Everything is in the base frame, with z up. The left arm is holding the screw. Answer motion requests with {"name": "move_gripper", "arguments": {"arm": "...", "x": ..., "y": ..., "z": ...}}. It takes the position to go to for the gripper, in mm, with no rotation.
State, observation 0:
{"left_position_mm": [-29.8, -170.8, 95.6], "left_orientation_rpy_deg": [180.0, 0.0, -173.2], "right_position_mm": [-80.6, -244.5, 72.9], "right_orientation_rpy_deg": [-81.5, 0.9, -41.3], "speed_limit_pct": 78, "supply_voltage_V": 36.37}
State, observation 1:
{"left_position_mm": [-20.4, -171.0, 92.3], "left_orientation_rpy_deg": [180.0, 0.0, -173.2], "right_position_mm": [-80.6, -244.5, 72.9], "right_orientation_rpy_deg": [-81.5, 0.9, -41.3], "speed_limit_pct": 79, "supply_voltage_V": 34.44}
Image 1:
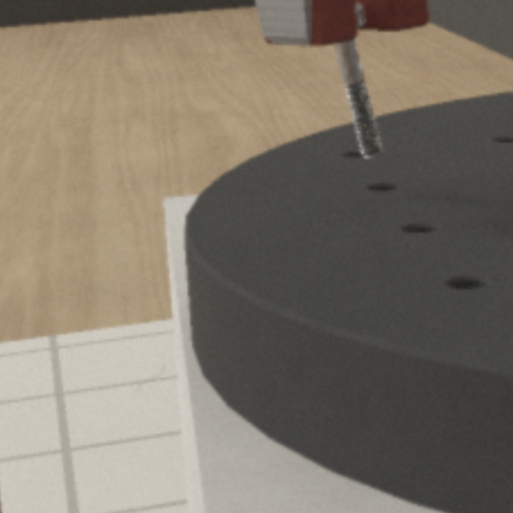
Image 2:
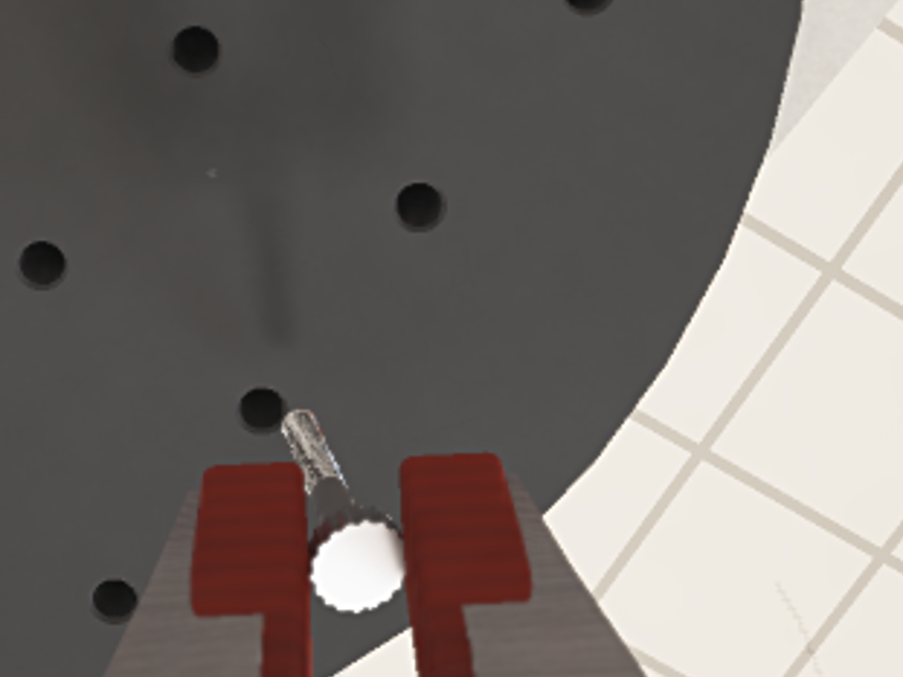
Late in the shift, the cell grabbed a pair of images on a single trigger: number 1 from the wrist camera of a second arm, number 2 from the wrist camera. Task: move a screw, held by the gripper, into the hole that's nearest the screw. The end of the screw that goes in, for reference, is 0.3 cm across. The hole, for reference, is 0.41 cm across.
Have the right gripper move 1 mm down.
{"name": "move_gripper", "arguments": {"arm": "right", "x": -80.6, "y": -244.5, "z": 71.9}}

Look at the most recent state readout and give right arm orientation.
[-81.5, 0.9, -41.3]

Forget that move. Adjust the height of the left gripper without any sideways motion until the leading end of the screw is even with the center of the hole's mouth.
{"name": "move_gripper", "arguments": {"arm": "left", "x": -20.4, "y": -171.0, "z": 87.0}}
